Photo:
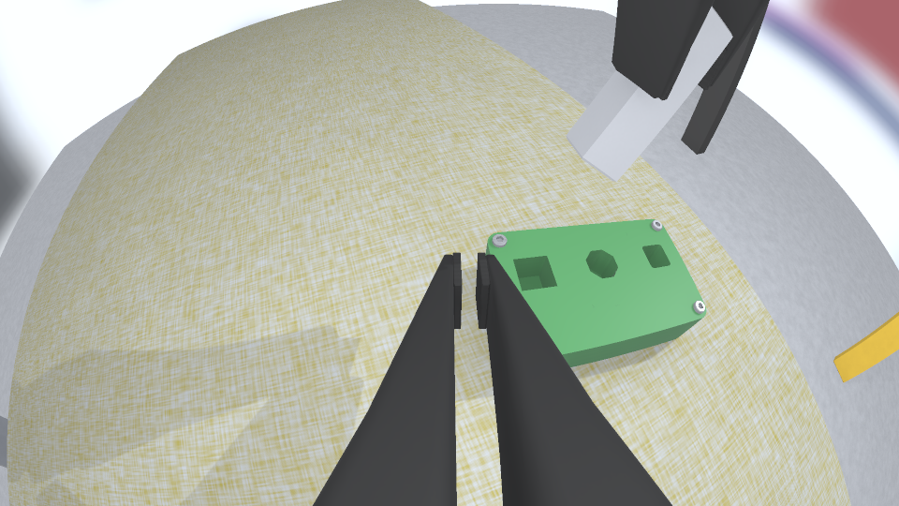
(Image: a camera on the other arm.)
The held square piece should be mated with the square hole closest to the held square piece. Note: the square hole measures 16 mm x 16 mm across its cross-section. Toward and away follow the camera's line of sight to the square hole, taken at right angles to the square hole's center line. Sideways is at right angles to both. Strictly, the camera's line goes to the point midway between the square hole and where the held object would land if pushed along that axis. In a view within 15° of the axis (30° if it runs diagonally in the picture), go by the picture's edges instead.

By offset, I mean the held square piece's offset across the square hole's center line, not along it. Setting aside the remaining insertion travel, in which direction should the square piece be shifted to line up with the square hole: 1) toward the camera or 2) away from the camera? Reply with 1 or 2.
1

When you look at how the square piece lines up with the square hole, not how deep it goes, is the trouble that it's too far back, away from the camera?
Yes

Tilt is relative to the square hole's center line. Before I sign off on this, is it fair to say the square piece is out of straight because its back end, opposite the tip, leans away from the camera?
Yes

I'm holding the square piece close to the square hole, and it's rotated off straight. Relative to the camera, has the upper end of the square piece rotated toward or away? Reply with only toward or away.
away

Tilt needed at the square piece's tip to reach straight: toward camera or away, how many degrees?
Away, 23°

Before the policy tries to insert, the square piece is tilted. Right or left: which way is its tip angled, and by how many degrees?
Left, 20 degrees

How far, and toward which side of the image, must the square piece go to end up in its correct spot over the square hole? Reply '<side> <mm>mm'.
left 4.4mm

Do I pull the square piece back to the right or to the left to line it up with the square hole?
left
